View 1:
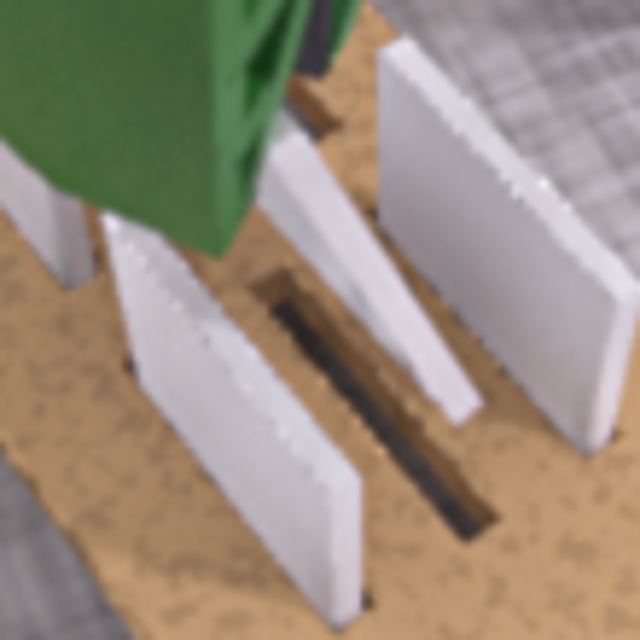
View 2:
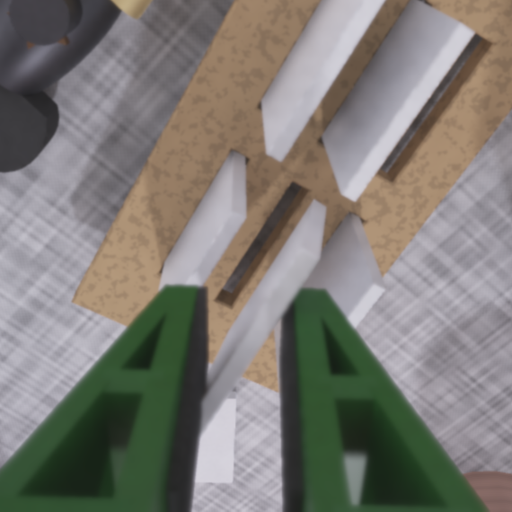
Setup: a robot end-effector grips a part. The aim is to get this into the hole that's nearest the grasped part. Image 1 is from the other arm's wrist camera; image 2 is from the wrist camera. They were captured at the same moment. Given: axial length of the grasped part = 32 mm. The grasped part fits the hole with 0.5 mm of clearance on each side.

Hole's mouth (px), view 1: [370, 398]
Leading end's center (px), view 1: [364, 299]
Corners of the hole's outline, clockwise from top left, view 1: [250, 286], [285, 264], [499, 516], [462, 542]
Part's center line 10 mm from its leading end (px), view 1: [311, 224]
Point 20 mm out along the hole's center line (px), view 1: [369, 242]
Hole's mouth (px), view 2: [260, 247]
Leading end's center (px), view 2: [276, 269]
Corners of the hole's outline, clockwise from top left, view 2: [292, 182], [309, 191], [231, 307], [215, 300]
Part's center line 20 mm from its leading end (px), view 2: [260, 313]
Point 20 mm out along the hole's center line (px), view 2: [264, 322]
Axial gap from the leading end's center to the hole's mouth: 9.1 mm
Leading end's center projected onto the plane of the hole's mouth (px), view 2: [273, 240]
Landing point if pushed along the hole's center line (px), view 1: [365, 366]
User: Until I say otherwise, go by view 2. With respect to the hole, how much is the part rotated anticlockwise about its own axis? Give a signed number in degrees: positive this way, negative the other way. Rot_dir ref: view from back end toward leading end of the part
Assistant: -1
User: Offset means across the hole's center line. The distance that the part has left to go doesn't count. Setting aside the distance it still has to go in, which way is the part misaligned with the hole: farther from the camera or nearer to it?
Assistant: Nearer
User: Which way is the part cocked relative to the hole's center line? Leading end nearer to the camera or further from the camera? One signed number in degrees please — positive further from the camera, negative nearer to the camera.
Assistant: 18
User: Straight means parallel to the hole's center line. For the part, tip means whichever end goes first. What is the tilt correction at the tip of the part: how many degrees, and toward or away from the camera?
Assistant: 18° toward the camera
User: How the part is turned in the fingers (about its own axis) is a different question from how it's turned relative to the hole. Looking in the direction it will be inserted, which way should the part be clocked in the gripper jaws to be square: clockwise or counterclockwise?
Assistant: Counterclockwise
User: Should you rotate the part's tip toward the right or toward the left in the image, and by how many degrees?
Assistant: Toward the left, 7°
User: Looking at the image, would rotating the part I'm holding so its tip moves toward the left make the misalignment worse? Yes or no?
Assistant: No
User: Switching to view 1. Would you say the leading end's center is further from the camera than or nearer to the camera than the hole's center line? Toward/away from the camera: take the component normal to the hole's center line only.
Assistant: Further
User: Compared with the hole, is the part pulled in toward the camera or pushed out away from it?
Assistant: Pushed out
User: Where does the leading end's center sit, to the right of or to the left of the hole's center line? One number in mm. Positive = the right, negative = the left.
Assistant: -0.4
